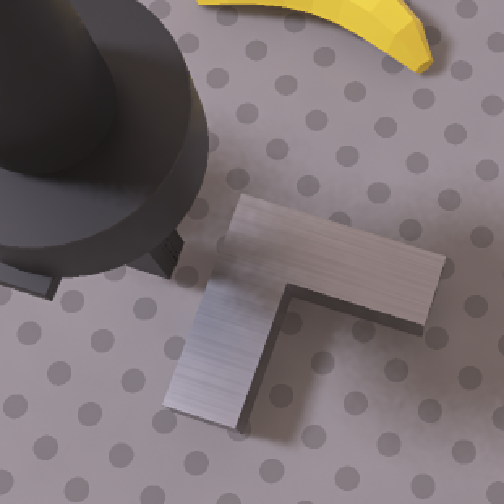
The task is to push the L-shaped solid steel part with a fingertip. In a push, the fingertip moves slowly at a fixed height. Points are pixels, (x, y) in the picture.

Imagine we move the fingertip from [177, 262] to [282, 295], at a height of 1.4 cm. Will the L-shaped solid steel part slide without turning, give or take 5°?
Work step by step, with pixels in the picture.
In the picture, it goes mostly right.
The center of mass is at [291, 299].
The push's line passes through the center of mass.
Pushing right, through the center of mass, slides it with almost no turn.
Answer: Yes.
